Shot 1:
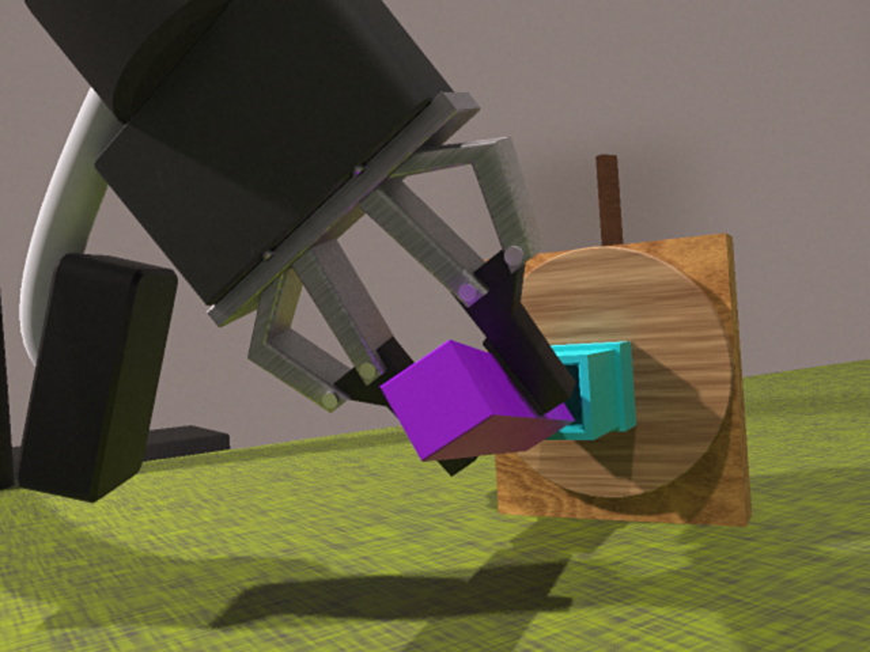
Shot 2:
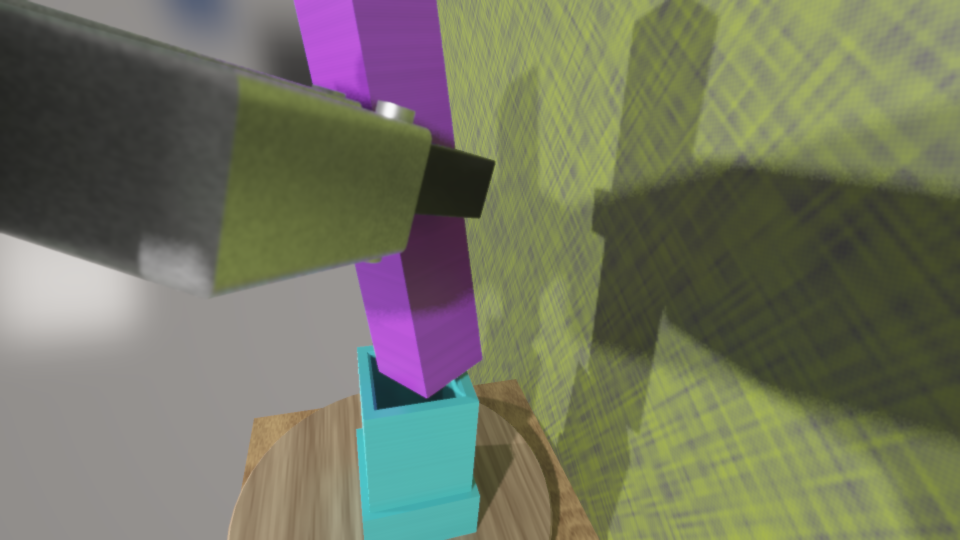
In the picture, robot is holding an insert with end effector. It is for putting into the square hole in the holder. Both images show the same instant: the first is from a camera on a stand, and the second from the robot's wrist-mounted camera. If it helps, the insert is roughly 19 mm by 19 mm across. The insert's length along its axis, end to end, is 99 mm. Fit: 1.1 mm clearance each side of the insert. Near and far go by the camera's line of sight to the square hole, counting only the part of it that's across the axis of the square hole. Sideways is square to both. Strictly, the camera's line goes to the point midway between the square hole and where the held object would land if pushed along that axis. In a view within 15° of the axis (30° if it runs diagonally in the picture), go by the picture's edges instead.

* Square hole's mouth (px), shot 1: (549,398)
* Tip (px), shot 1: (535,411)
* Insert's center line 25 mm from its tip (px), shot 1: (517,409)
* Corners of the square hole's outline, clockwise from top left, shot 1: (517,367), (577,365), (582,429), (521,429)
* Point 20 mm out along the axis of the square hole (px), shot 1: (527,405)
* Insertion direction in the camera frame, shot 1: [0.46, -0.03, 0.89]
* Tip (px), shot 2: (431,366)
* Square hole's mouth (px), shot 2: (414,372)
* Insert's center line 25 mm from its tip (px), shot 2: (415,277)
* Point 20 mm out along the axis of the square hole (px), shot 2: (414,309)
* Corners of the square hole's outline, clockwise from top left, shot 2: (370,353), (444,344), (462,394), (376,407)
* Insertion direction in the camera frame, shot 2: [-0.07, 0.88, 0.47]
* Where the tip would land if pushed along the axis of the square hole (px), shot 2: (430,379)
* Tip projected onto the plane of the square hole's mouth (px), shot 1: (539,409)
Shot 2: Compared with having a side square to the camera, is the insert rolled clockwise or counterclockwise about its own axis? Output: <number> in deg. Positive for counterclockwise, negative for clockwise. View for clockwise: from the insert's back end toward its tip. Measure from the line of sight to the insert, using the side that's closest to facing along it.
35.6
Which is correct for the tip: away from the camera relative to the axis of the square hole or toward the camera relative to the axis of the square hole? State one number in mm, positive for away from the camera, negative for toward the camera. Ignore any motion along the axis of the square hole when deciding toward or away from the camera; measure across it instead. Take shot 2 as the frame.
-2.8
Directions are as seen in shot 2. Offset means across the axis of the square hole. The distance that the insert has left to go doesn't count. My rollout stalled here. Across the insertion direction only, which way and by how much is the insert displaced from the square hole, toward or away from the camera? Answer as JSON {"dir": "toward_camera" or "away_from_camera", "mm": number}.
{"dir": "toward_camera", "mm": 2.8}
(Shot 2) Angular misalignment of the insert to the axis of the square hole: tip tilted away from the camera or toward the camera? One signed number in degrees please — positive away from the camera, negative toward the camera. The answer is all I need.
-6.9
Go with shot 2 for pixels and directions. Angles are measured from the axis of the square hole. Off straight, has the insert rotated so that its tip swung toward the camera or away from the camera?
Toward the camera
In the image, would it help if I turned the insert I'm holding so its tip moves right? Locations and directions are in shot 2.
No
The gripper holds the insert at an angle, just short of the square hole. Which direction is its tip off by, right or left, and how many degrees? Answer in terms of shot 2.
Right, 9.6 degrees
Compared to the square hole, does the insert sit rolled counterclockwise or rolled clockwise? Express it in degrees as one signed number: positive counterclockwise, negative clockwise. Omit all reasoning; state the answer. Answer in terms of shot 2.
30.8
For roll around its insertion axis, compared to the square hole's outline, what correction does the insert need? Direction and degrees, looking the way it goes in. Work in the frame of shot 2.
Clockwise 30.8°
